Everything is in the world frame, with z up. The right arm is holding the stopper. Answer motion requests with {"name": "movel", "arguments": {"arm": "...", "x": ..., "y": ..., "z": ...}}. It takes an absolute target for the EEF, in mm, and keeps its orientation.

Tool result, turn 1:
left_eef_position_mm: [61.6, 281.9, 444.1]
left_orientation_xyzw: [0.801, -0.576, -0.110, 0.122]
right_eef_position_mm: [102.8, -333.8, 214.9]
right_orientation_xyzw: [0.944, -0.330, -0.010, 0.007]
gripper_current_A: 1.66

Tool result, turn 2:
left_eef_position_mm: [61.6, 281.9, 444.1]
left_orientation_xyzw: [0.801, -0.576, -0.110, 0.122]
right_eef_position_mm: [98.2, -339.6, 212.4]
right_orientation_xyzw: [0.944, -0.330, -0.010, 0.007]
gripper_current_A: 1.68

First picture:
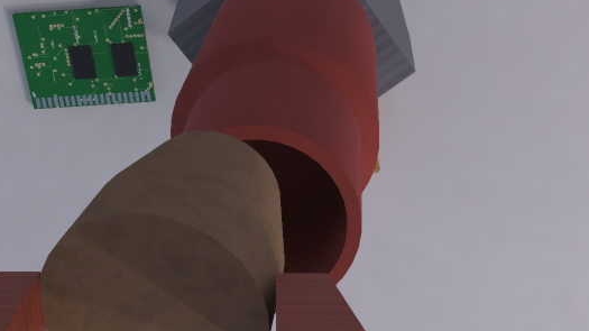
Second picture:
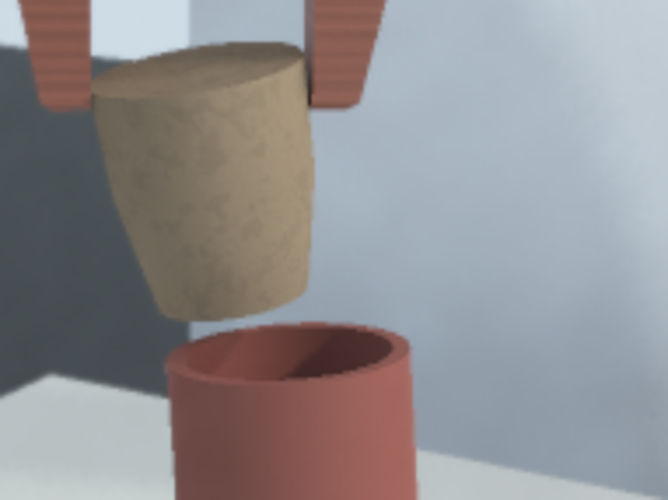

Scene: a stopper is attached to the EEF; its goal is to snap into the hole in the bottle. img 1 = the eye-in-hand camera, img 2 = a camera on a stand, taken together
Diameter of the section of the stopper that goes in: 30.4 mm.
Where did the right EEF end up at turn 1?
[102.8, -333.8, 214.9]
